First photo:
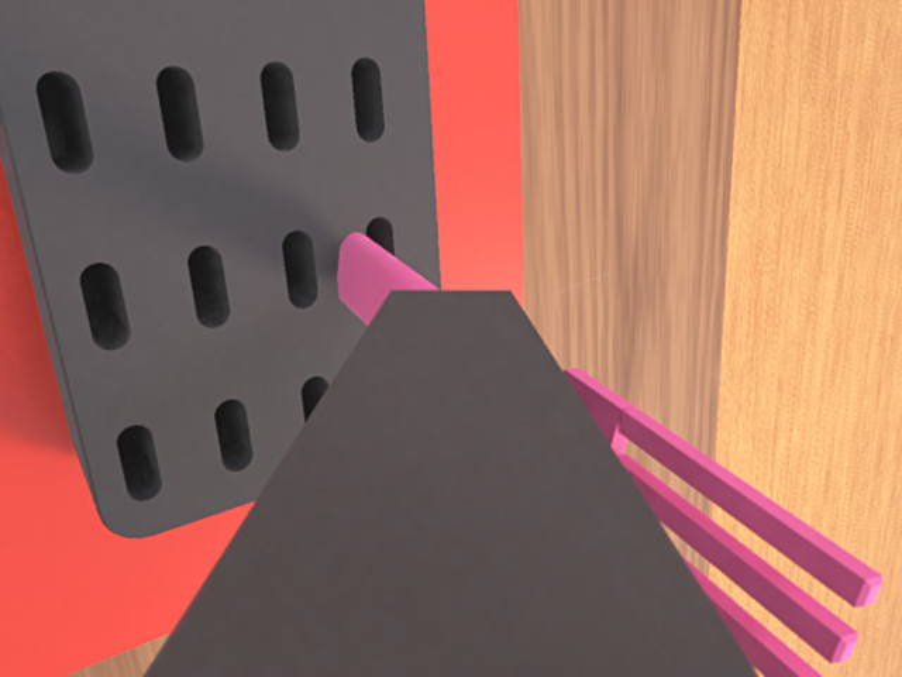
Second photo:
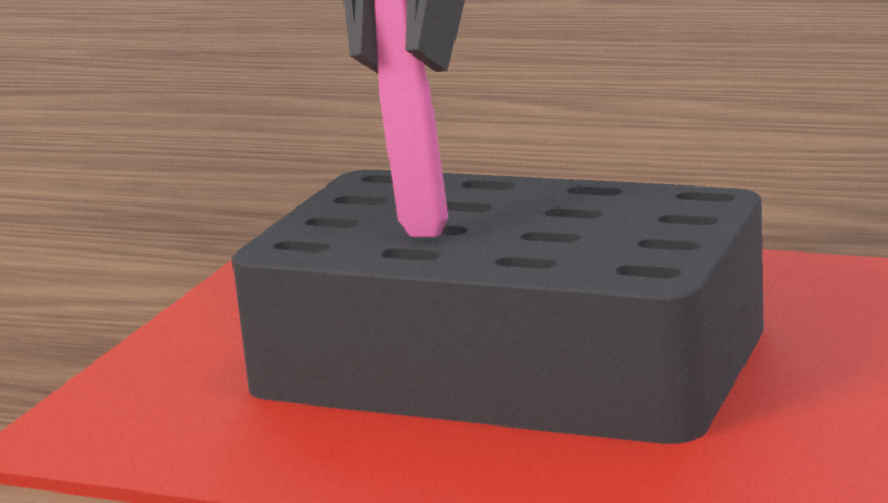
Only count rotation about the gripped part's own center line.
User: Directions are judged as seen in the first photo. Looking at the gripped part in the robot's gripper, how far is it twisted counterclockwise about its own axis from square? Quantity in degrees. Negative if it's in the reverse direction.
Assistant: -10
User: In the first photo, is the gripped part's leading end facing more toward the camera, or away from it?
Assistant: Away
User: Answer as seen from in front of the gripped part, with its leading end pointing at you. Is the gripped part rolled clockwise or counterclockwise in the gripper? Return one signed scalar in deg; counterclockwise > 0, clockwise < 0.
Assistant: 10
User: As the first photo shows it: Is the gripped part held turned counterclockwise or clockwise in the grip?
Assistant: Clockwise
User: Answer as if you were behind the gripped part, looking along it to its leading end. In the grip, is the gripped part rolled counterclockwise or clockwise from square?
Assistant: Clockwise
